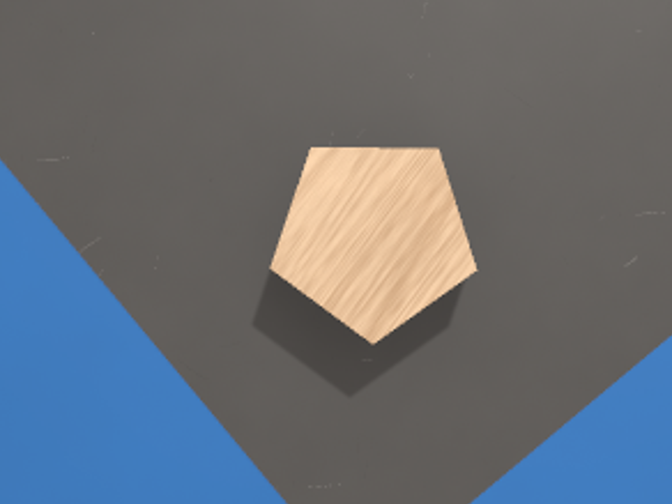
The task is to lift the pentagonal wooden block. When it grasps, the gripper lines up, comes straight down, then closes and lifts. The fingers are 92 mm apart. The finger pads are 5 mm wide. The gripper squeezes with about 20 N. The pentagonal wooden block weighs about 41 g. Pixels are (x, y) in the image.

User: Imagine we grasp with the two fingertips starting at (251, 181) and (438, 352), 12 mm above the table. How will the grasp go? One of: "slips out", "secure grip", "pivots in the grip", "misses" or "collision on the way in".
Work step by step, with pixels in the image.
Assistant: Way in: clear.
The fingers overlap it by 8 mm from their tips.
Width at the pads: 56 mm
Once gripped, the pads press on it about 20° from head-on.
Weight: about 41 g
Center of mass: (372, 236), 15 mm horizontally from the middle of where it's gripped
The pads can hold that.
Answer: secure grip
